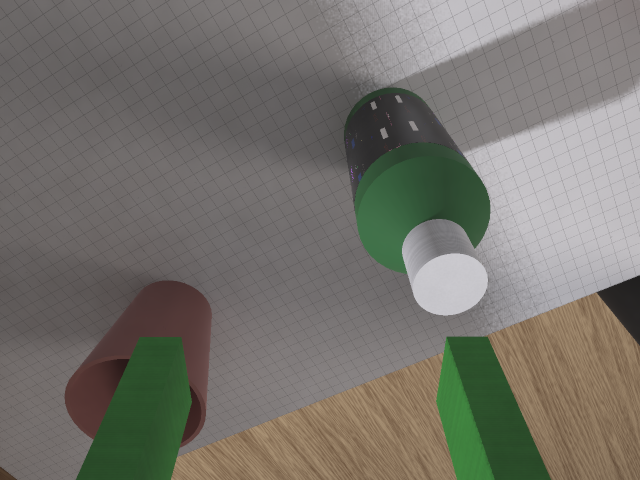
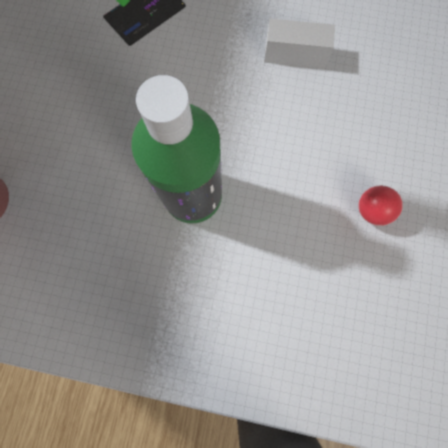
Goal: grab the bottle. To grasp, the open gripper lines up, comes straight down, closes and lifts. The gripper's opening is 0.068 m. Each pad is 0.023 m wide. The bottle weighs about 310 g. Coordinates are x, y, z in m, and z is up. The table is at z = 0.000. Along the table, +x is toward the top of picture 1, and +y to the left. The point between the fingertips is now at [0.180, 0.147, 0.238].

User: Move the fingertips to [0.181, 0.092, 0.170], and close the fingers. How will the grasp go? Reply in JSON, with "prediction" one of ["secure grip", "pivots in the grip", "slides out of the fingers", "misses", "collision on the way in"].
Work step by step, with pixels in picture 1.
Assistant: Open fingertips: [368, 241] and [545, 241]
Their height above the table: 0.170 m
Way in: clear.
The fingers overlap it by 0.012 m from their tips.
Width at the pads: 0.027 m
Once gripped, the pads press on it about 5° from head-on.
Weight: about 310 g
Center of mass: [406, 175], 0.008 m horizontally from the middle of where it's gripped
The pads can hold that.
Answer: {"prediction": "secure grip"}

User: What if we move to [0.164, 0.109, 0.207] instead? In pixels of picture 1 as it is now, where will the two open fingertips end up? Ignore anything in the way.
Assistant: [328, 338] and [529, 338]
